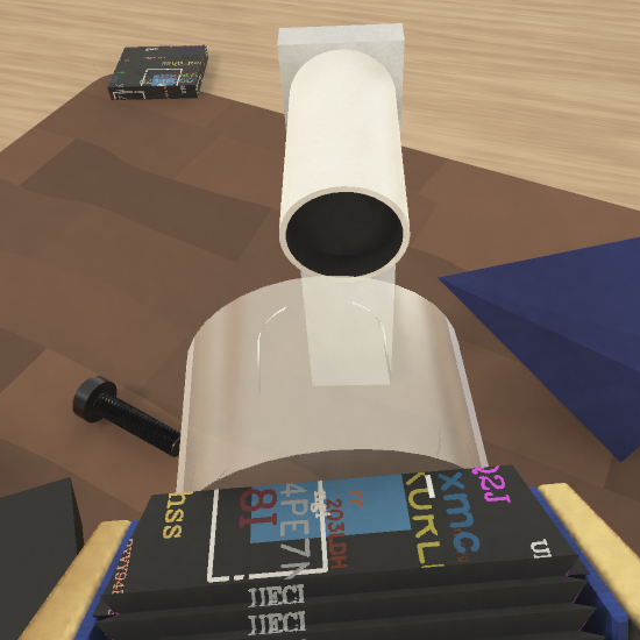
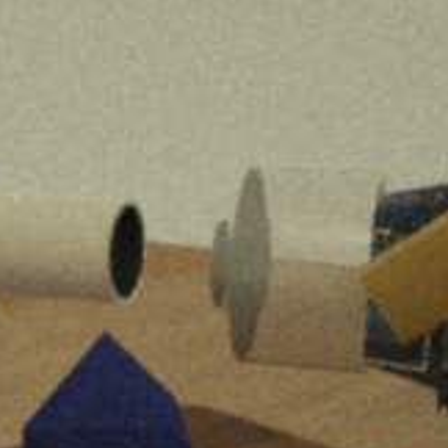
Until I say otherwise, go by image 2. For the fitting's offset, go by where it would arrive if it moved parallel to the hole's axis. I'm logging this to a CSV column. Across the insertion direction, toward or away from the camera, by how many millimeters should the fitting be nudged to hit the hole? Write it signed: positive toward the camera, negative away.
-3.9

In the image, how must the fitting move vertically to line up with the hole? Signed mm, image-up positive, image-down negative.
+0.8 mm

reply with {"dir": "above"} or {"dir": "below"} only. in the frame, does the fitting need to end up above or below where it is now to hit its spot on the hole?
{"dir": "above"}

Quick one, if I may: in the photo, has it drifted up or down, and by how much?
Down, 0.8 mm

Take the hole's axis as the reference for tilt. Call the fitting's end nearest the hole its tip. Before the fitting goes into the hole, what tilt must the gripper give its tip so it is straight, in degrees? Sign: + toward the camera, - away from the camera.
-4°

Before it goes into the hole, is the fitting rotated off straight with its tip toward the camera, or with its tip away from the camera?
It's rotated with its tip toward the camera.

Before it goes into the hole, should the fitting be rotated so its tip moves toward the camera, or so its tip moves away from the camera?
It should be rotated so its tip moves away from the camera.
